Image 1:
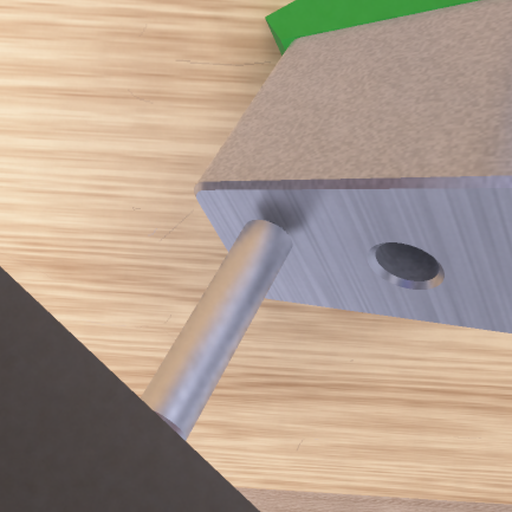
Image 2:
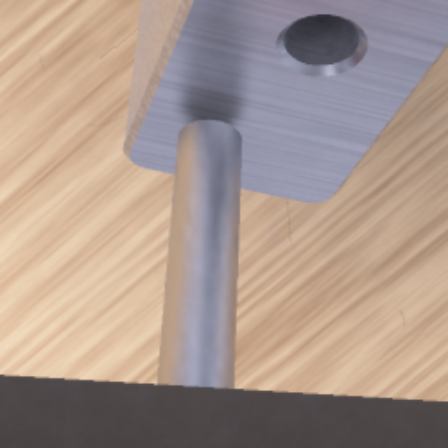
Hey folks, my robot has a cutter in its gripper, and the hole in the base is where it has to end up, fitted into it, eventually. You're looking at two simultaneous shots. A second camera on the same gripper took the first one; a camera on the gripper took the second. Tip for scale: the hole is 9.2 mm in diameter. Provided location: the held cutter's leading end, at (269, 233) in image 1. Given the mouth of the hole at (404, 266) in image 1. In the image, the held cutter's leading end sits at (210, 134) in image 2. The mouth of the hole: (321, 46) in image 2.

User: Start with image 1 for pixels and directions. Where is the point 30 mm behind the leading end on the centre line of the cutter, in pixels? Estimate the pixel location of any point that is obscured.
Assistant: (188, 373)
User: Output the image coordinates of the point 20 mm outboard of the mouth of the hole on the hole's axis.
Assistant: (358, 369)
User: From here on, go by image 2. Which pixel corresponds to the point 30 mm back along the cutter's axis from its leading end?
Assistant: (198, 342)
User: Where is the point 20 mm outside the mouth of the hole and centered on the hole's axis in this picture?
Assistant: (326, 182)
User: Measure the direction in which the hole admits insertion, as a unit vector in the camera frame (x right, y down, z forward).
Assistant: [0.05, -0.79, 0.61]
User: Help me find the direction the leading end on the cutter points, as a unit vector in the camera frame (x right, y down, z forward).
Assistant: [0.05, -0.79, 0.61]
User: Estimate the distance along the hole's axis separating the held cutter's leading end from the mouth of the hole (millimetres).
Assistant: 1.9 mm
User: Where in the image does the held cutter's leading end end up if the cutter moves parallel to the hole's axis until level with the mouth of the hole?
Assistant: (210, 123)
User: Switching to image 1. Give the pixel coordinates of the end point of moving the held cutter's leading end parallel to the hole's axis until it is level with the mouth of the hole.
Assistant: (274, 225)
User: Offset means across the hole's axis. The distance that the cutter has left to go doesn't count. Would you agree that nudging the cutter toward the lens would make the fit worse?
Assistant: No
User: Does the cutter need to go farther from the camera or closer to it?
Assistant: Closer to the camera, by 4.0 mm.
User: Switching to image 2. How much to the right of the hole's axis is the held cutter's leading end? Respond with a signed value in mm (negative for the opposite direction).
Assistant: -14.0
